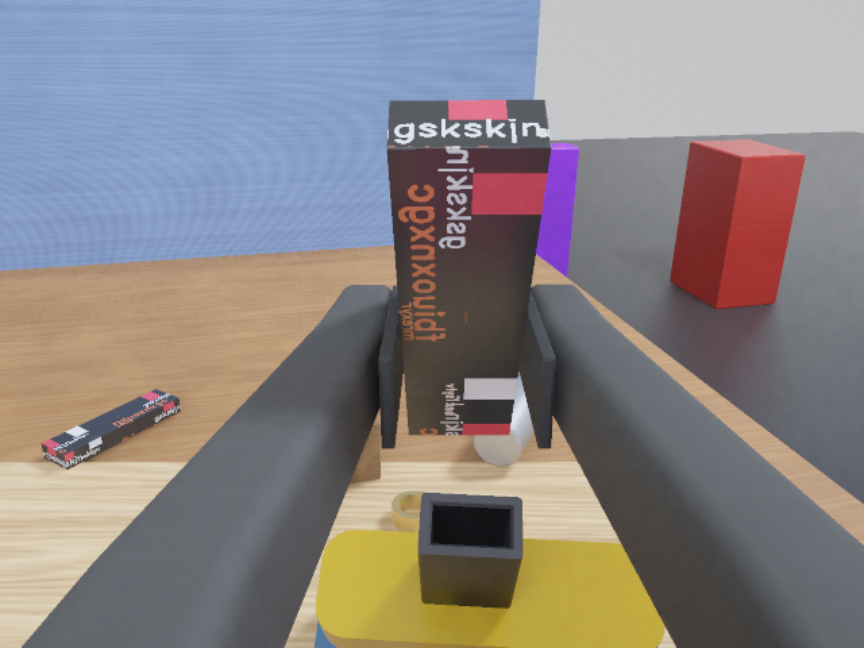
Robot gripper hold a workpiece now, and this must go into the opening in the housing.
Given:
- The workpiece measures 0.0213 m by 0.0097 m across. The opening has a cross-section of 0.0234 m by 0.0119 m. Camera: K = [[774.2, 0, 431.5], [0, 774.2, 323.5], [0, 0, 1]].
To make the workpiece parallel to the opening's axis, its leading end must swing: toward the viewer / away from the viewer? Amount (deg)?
0.0°
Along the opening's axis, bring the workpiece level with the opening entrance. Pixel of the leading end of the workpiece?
(454, 540)
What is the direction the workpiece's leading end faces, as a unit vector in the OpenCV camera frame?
[0.01, 0.59, 0.81]
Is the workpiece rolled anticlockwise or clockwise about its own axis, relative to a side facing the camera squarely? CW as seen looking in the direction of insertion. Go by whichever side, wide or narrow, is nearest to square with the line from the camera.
Anticlockwise
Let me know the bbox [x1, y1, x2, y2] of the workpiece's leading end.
[408, 396, 509, 436]
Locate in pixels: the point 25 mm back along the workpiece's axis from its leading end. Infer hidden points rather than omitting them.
(460, 350)
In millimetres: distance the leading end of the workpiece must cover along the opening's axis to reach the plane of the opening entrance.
74.4 mm
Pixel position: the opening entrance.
(470, 524)
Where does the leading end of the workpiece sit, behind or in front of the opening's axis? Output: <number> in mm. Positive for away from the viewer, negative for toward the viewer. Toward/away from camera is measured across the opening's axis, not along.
-5.2
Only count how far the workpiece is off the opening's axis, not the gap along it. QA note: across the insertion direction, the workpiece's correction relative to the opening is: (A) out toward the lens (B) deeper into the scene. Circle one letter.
B
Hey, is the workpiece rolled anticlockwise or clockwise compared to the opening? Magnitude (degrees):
3.2° anticlockwise
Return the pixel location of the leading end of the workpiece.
(458, 415)
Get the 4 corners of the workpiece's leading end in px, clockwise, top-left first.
(409, 396), (506, 396), (509, 435), (408, 436)
